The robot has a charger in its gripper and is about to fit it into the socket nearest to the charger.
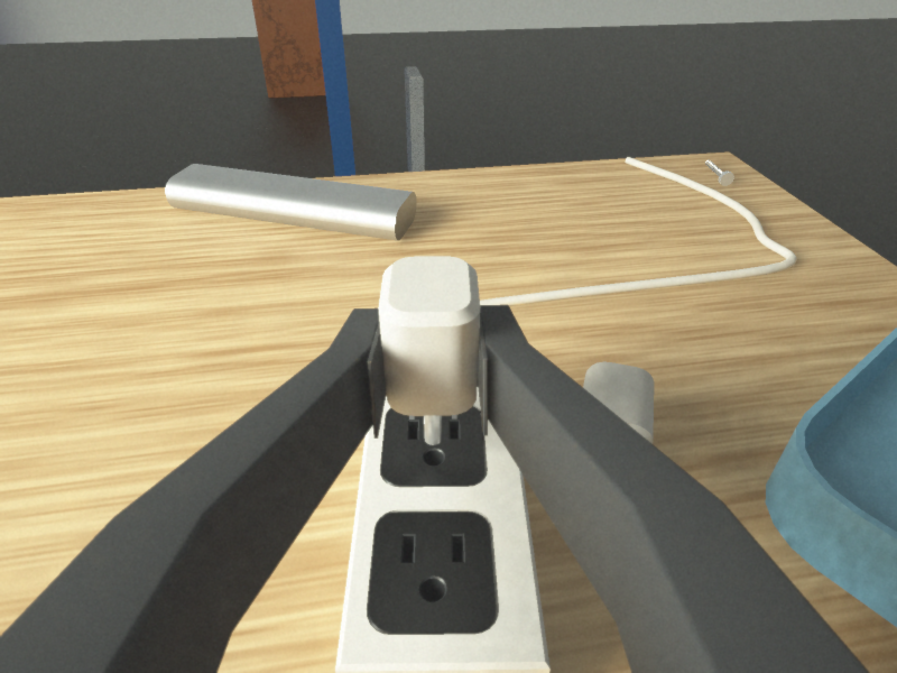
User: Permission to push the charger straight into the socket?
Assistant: Yes. It's lined up and straight, so guide it straight in.
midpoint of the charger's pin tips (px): [433, 425]
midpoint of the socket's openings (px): [433, 441]
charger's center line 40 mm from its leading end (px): [430, 314]
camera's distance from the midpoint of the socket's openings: 18.3 cm
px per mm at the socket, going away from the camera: 2.5
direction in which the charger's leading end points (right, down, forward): [0.00, 0.79, 0.61]
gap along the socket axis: 7.3 mm
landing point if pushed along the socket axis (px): [433, 441]
